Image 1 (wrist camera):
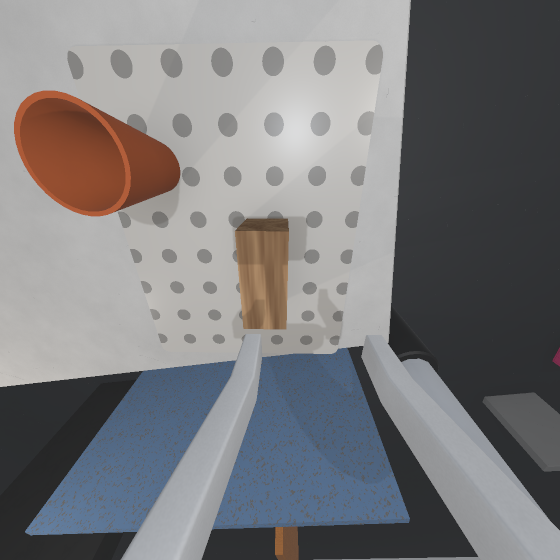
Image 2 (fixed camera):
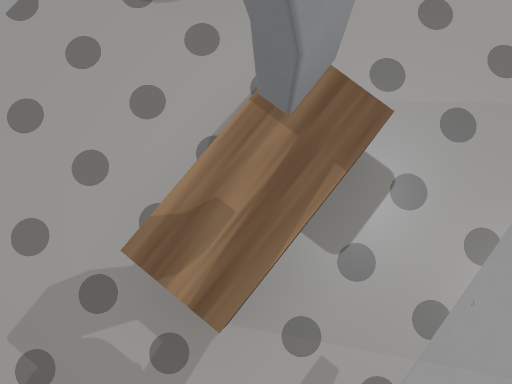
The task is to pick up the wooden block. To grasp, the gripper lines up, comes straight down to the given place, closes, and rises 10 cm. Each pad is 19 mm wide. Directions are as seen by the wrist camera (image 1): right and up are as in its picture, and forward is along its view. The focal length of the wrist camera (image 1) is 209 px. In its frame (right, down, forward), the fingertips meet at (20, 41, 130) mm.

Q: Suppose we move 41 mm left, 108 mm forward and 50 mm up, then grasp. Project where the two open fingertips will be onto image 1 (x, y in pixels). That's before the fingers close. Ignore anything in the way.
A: (234, 272) and (289, 272)

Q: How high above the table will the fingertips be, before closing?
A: 45 mm

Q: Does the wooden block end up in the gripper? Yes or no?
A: Yes

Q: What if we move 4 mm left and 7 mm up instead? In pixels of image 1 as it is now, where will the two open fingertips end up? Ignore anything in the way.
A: (255, 335) and (357, 336)

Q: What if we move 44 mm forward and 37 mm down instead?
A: (266, 372) and (342, 373)
